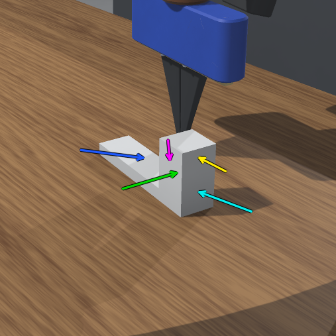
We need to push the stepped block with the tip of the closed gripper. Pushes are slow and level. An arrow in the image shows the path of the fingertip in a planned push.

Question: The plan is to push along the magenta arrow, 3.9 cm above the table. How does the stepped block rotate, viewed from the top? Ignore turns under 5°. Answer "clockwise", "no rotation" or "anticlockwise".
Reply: no rotation
